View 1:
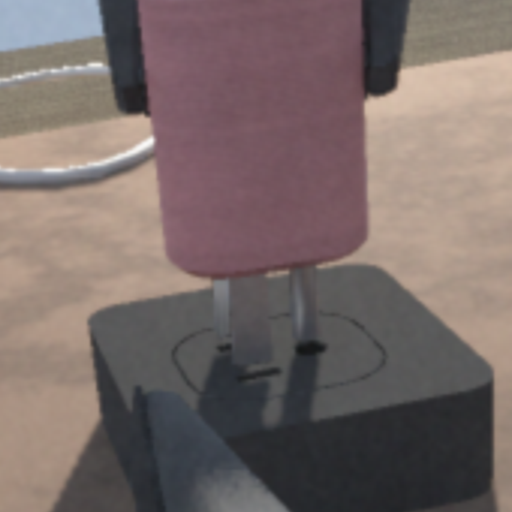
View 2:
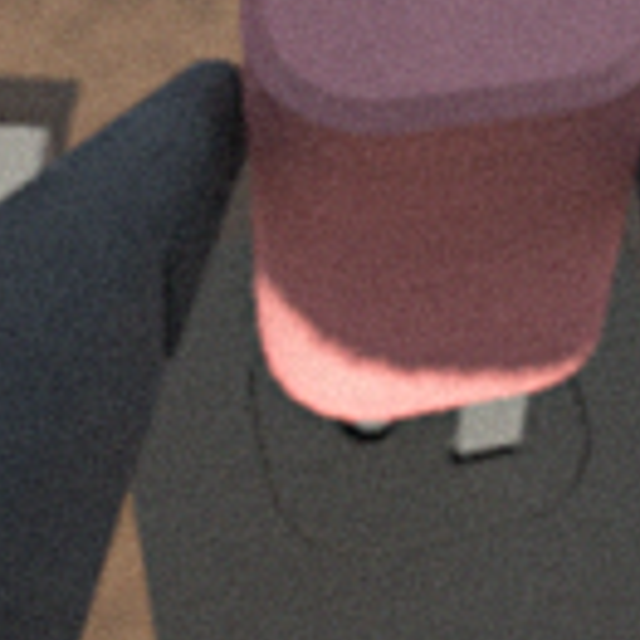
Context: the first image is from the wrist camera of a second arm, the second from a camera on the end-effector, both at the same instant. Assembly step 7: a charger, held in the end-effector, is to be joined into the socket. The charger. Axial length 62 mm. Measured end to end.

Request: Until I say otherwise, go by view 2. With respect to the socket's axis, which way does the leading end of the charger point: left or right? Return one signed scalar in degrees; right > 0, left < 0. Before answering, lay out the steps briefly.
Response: Leading end at [426, 399]
50 mm back along its center line: [450, 93]
If it were straight, that would be at [449, 93]
The difference has a component of 1.1 px right
At about 12.11 px/mm, that's 1.1 / 12.11 = 0.1 mm
Its rear end leans asin(0.1 / 50) = 0° that way
Answer: 0
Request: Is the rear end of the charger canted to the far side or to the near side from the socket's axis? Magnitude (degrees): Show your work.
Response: Leading end at [426, 399]
50 mm back along its center line: [450, 93]
If it were straight, that would be at [449, 93]
The difference has a component of 0.3 px to the far side
At about 9.1 px/mm, that's 0.3 / 9.1 = 0.0 mm
Its rear end leans asin(0.0 / 50) = 0° that way
Answer: 0°
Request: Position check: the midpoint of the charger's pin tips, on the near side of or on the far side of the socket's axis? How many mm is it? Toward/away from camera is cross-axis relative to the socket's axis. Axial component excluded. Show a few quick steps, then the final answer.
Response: View 2: leading end at [426, 399], socket at [421, 407]
View 1: leading end at [273, 344], socket at [277, 354]
Let g be the gap along the axis, d the offset away from view 2's camera, and s the offset to the right in view 2
s ≈ 0.5 mm
In view 2 it looks 0.8 mm out along the axis: 0.5 g + 0.87 d = 0.8
In view 1 it looks 1.7 mm out along the axis: 0.91 g - 0.42 d + 0.01 s = 1.7
Solving: g = 1.8 mm, d = -0.1 mm
Answer: 0.1 mm to the near side
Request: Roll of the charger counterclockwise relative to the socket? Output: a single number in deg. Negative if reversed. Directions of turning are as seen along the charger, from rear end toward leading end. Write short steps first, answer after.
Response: Across its leading end, its midline runs from [349, 414] to [501, 385]
Matched to the socket, that would run from [349, 416] to [501, 383]
So it's rolled about 2° clockwise
Answer: -2
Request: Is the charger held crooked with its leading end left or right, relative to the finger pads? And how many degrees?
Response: 0°
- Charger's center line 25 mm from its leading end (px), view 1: [263, 202]
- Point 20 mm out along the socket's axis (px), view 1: [269, 242]
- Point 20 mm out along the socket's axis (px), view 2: [428, 303]
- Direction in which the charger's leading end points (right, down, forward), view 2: [-0.15, 0.63, 0.76]
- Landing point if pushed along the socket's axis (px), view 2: [425, 408]
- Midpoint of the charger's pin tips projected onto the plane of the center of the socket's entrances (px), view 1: [274, 353]
